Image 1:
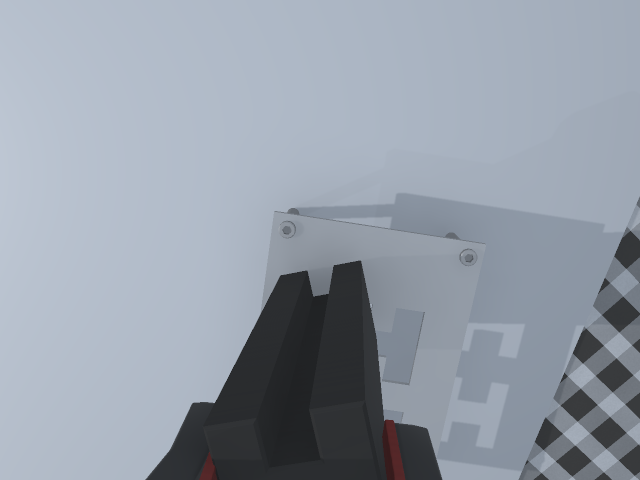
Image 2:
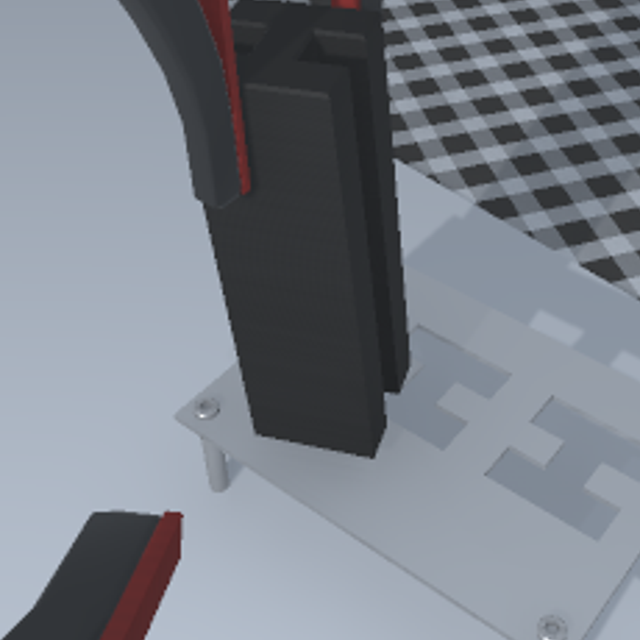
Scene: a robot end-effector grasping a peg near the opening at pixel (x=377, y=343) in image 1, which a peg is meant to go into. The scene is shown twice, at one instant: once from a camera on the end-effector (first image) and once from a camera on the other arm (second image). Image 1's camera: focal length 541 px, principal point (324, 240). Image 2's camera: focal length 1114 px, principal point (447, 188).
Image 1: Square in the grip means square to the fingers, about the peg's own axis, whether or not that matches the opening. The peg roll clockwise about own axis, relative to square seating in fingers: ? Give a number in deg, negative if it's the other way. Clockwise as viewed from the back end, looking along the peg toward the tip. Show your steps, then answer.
Across its tip, its midline runs from (291, 312) to (367, 299)
Square in the fingers, that would run from (290, 300) to (367, 310)
So it's rolled about 18° counterclockwise
Final answer: -18
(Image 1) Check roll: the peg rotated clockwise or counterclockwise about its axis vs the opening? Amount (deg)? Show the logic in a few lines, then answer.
Across its tip, its midline runs from (291, 312) to (367, 299)
Matched to the opening, that would run from (290, 299) to (367, 312)
So it's rolled about 21° counterclockwise
Final answer: counterclockwise, 21°
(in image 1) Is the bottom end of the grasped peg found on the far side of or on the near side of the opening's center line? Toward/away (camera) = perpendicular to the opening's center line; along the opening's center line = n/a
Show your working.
Image 1: tip at (328, 305), opening at (377, 343)
Image 2: tip at (335, 400), opening at (429, 383)
Let g be the gap along the axis, d the offset away from image 1's camera, and s the offset to the right in image 1
s ≈ -16.3 mm
In image 1 it looks -16.0 mm out along the axis: 0.42 g + 0.9 d + 0.09 s = -16.0
In image 2 it looks -4.1 mm out along the axis: 0.67 g - 0.27 d + 0.69 s = -4.1
Solving: g = 3.5 mm, d = -17.8 mm
Final answer: near side
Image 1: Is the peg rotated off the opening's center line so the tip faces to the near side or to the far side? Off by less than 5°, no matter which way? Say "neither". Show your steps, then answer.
If it were straight, the peg would be seen about 21° from end-on
It's seen about 19° from end-on
Its back end leans 21 - 19 = 2° to the near side, so its tip points to the far side
Final answer: neither
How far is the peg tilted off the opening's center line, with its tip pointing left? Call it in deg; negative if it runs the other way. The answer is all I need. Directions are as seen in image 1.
-2
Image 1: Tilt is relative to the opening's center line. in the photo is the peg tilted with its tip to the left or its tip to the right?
right
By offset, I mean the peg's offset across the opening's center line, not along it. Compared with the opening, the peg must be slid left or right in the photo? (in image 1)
Right
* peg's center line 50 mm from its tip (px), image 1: (319, 366)
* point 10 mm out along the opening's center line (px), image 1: (379, 355)
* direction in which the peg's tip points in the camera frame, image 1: [0.06, -0.21, 0.98]
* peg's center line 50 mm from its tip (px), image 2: (312, 246)
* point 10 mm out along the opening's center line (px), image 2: (429, 355)
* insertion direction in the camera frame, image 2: [-0.01, 0.79, 0.61]
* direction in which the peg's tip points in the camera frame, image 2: [0.03, 0.77, 0.63]
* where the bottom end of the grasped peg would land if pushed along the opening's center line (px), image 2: (336, 410)
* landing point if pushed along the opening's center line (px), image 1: (329, 302)
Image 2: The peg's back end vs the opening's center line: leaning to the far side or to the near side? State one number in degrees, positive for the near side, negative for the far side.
+1
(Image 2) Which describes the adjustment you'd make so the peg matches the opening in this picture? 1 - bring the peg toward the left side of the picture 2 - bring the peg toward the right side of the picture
2
